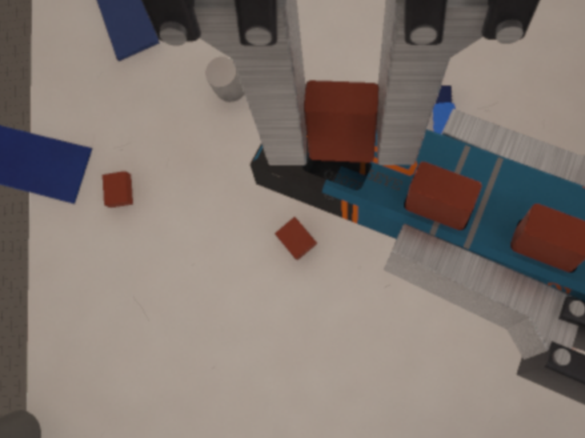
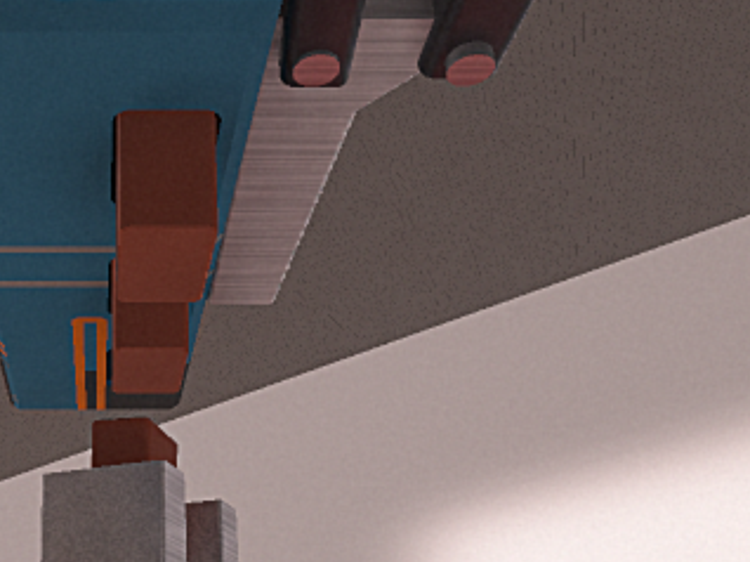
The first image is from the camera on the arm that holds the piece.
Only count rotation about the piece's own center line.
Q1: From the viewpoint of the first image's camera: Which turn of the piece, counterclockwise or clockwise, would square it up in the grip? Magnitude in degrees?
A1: 4° counterclockwise
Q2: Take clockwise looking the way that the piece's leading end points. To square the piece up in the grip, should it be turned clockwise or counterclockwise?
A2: counterclockwise
